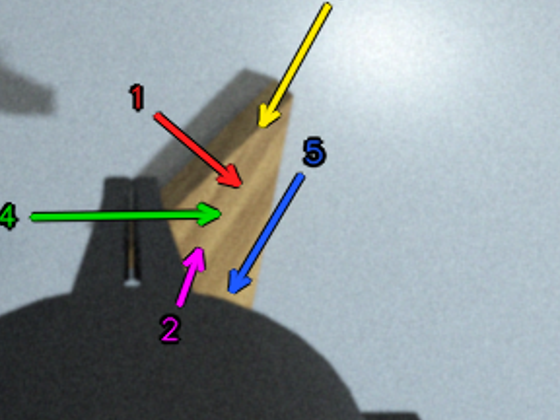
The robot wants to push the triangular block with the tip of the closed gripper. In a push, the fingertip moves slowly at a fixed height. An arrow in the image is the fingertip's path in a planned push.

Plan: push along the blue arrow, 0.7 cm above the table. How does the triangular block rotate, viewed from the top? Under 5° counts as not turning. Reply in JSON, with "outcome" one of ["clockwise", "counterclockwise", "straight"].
{"outcome": "clockwise"}
